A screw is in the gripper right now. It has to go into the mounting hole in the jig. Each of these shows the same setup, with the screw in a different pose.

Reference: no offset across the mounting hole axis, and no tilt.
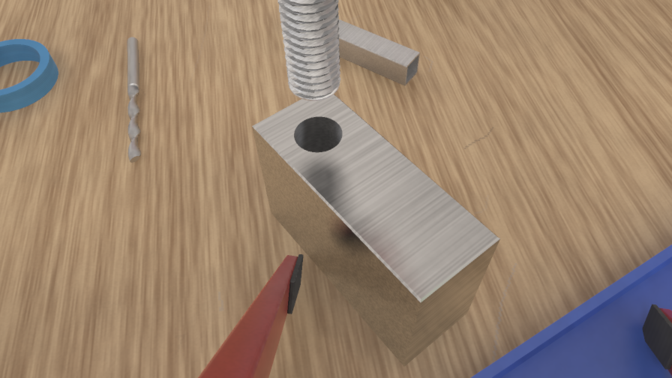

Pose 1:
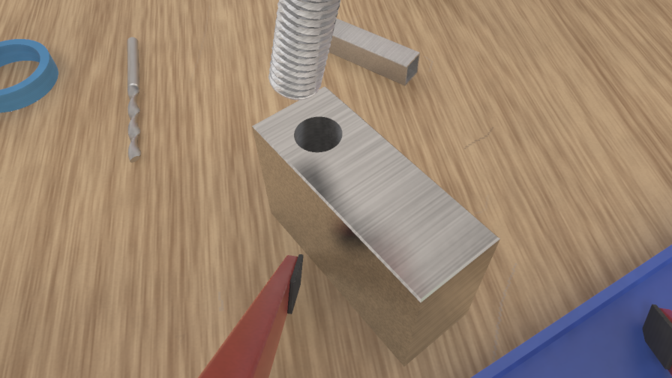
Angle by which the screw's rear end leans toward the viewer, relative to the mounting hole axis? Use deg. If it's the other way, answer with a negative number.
5.1
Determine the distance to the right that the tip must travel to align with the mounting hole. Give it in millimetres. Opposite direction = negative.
4
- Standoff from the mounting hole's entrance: 17 mm

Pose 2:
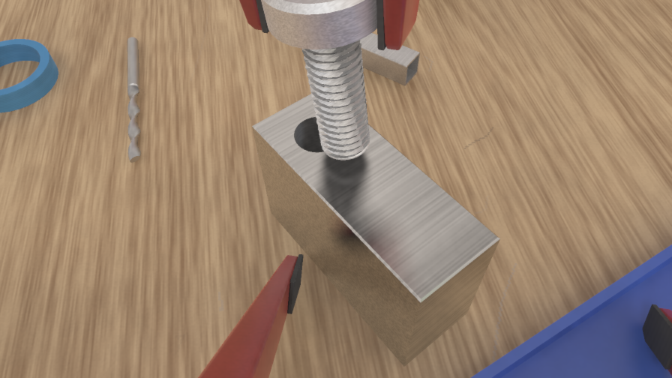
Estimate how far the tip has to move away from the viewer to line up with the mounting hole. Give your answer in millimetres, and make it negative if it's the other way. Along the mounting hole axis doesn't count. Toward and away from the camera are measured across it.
7
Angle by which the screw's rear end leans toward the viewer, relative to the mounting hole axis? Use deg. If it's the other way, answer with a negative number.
-2.9
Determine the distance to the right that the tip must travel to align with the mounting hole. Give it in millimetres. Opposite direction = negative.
-7
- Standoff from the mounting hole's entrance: 3 mm

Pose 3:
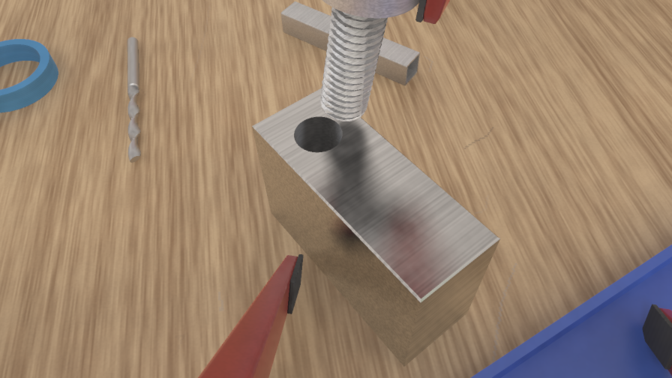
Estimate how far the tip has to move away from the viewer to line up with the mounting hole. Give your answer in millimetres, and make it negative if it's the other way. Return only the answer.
-4
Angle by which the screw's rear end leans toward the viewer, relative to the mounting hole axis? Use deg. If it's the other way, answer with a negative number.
3.1
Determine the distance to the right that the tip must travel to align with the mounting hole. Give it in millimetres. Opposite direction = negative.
-7
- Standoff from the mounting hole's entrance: 5 mm
